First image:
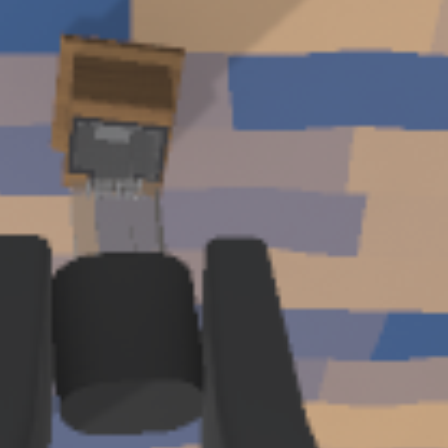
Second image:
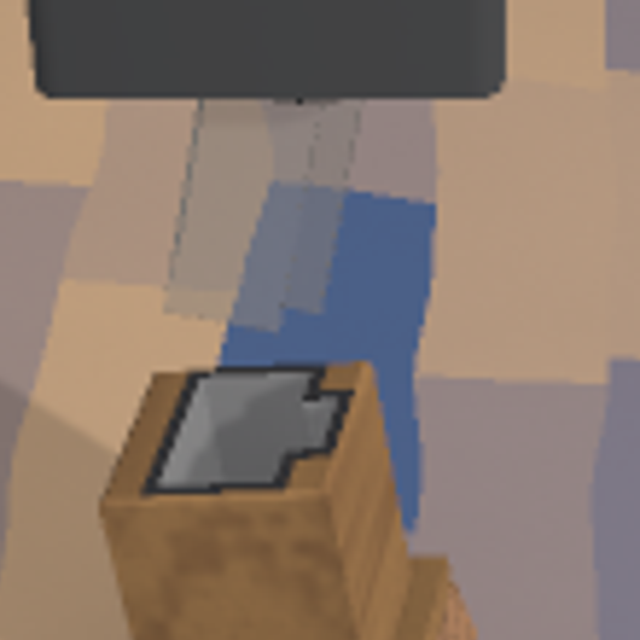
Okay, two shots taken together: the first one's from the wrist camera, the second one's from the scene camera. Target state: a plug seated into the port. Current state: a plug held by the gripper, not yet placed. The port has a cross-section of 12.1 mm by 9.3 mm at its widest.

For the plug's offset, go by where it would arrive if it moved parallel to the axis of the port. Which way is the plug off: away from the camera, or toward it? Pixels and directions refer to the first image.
away

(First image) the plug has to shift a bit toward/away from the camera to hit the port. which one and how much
toward, 2 mm

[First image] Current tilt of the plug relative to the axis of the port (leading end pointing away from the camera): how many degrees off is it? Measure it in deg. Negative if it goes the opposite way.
-20

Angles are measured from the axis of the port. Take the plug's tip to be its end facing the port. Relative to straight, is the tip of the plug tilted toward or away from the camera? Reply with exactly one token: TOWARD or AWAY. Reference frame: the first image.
TOWARD
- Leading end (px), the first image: (113, 194)
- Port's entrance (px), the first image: (117, 149)
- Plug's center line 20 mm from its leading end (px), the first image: (124, 312)
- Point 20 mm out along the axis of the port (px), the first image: (118, 218)
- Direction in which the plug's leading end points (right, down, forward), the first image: [-0.08, -0.82, 0.57]
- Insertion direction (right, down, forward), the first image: [-0.02, -0.58, 0.82]
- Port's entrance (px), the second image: (236, 428)
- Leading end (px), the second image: (229, 279)
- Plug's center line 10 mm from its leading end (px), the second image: (258, 119)
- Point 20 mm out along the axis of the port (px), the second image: (169, 125)
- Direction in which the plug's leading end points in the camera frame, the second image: [-0.18, 0.79, 0.58]
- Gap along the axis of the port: 10 mm
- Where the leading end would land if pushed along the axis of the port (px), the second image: (261, 431)
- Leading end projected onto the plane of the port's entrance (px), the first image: (112, 160)
